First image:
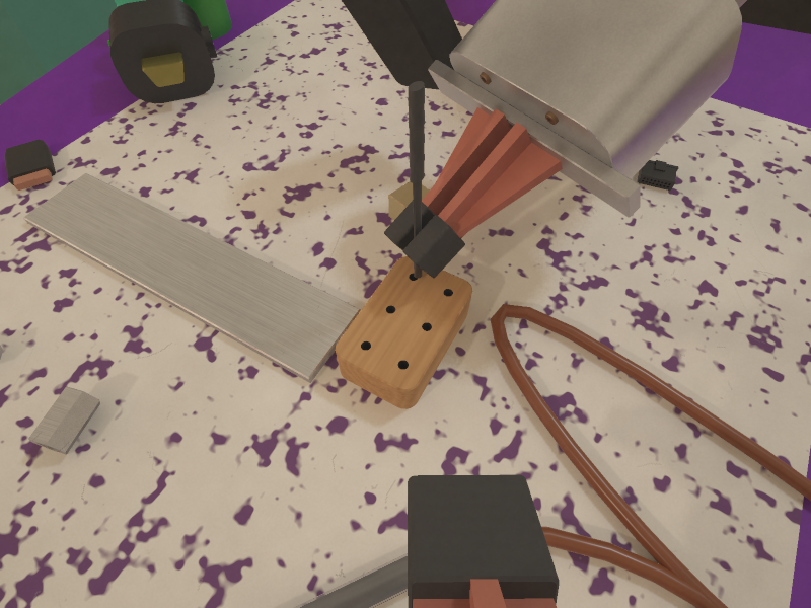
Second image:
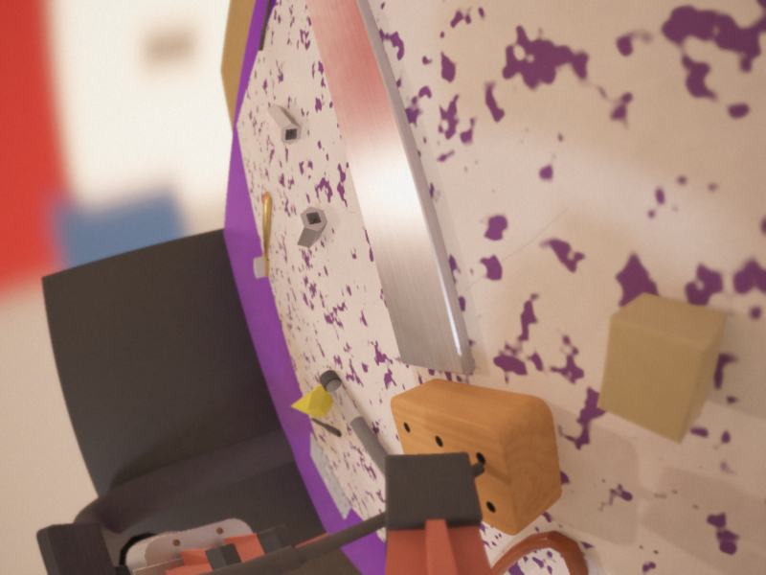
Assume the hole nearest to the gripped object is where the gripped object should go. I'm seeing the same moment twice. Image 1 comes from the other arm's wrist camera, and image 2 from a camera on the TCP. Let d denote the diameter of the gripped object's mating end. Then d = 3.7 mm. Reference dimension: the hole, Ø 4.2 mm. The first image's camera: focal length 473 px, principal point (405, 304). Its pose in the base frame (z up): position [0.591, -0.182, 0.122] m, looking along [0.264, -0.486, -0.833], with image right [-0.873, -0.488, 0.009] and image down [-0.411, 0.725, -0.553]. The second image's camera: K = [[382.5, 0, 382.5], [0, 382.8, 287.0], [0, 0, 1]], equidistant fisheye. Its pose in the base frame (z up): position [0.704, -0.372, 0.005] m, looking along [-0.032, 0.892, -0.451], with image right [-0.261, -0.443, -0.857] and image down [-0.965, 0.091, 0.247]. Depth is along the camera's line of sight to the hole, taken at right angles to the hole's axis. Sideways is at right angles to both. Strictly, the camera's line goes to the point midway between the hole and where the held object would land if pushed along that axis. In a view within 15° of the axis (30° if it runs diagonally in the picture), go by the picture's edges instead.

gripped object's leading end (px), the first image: (418, 275)
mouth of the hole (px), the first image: (413, 276)
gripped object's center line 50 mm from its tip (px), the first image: (417, 183)
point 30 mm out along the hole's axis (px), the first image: (415, 231)
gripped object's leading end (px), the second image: (480, 467)
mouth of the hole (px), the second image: (480, 458)
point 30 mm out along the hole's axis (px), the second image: (385, 512)
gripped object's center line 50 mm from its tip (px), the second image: (306, 552)
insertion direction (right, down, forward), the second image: [0.86, -0.25, 0.45]
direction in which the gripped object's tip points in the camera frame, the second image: [0.85, -0.17, 0.50]
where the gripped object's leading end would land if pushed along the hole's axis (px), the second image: (484, 465)
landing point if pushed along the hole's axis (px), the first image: (418, 277)
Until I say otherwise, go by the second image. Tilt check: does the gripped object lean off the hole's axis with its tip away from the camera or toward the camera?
away
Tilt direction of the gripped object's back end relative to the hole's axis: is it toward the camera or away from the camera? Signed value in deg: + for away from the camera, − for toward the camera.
-5.3
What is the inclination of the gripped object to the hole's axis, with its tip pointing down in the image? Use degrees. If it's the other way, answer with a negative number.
1.4
